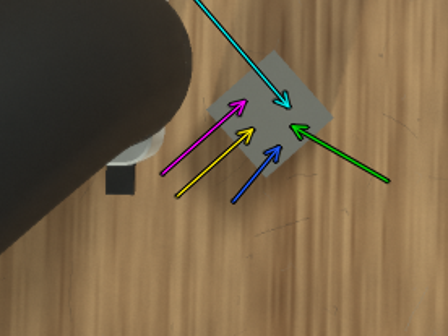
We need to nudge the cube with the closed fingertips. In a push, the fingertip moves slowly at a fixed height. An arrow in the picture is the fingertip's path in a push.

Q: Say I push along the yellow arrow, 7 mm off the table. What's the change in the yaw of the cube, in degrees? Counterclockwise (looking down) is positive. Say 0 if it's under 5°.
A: 0
